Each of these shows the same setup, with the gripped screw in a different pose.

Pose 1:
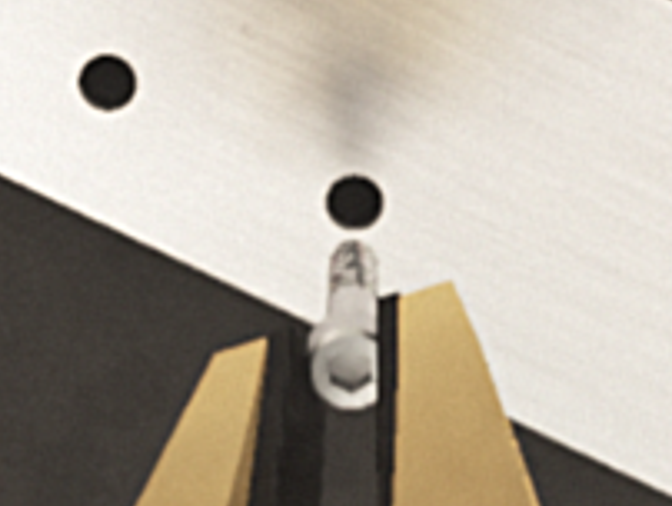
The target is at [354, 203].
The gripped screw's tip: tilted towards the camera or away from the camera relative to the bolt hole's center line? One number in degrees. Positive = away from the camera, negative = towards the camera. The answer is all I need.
0

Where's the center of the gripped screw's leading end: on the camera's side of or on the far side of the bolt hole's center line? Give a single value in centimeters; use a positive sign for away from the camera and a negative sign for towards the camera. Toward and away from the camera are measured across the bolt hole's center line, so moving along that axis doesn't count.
0.0

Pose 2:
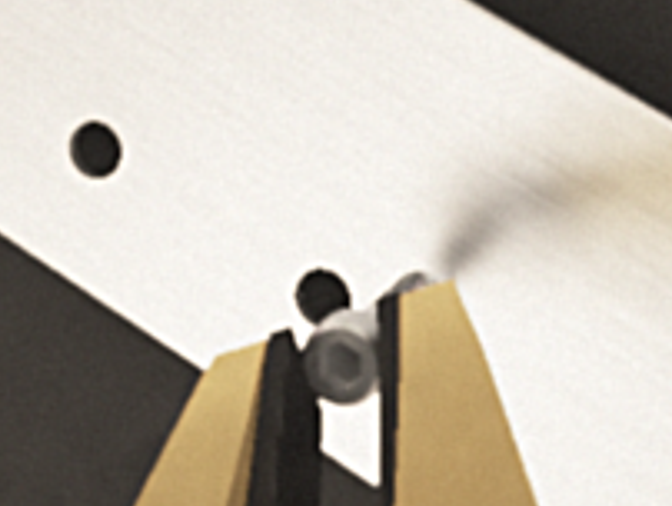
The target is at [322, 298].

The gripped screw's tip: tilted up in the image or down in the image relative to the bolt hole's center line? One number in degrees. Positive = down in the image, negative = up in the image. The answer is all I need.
2

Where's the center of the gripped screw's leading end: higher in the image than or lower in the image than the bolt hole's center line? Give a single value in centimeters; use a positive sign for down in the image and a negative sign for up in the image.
-0.3

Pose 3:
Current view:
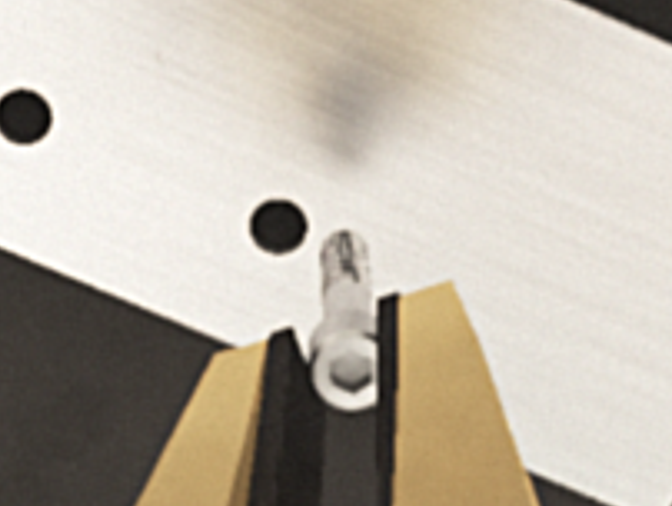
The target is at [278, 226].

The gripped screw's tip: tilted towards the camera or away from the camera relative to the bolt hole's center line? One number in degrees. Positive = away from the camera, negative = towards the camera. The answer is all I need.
-3

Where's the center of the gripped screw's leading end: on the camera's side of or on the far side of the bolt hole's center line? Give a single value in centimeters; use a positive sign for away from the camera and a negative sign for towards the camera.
-0.3

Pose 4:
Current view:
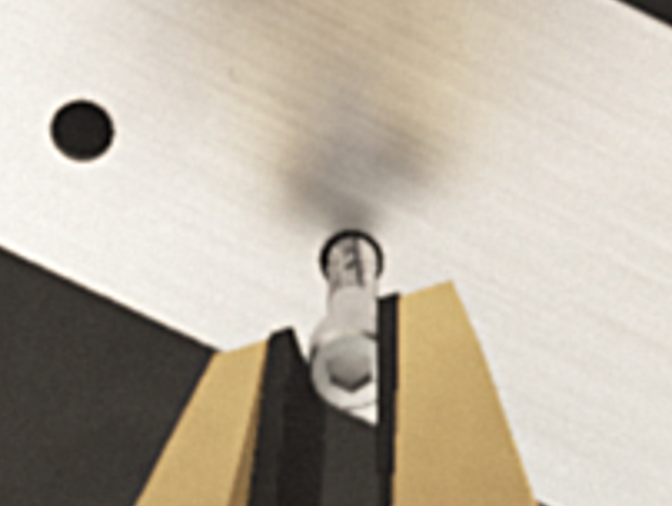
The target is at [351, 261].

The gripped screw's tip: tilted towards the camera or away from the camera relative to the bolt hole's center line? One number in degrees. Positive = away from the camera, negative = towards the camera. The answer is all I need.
0

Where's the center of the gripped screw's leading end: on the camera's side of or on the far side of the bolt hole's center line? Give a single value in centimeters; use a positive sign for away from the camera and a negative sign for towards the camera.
0.0

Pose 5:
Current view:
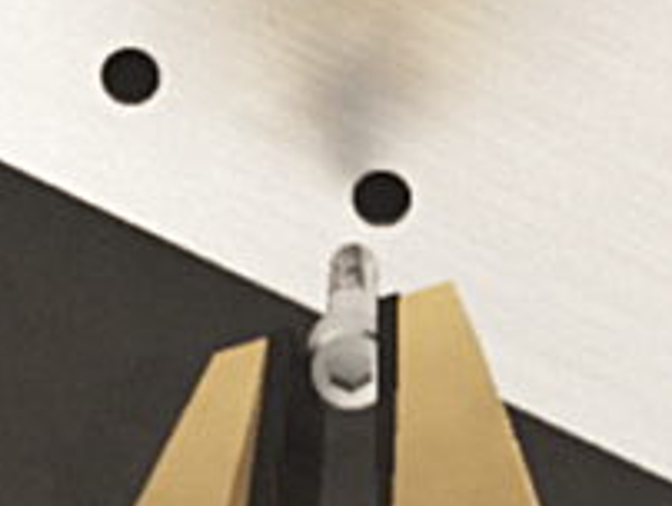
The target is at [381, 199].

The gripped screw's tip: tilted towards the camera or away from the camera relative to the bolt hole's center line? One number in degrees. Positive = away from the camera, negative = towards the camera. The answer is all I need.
1

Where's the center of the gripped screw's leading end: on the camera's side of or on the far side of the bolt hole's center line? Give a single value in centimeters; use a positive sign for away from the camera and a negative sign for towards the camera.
0.2

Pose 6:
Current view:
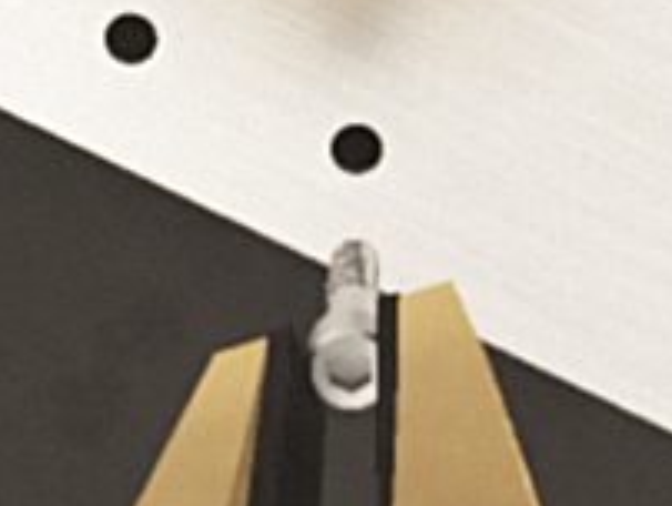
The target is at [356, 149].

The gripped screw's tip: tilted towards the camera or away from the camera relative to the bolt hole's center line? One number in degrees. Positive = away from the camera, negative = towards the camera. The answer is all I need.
0

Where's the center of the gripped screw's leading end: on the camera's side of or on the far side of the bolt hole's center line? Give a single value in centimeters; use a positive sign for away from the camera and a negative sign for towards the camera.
0.0
